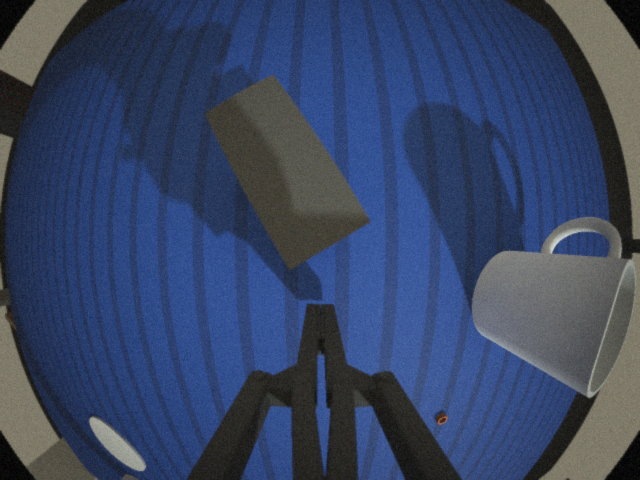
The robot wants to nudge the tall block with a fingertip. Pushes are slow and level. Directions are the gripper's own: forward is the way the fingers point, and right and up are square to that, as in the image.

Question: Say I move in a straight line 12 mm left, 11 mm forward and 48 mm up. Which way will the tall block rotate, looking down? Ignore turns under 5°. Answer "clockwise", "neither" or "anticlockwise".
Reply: neither

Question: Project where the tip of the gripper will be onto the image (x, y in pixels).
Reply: [300, 224]
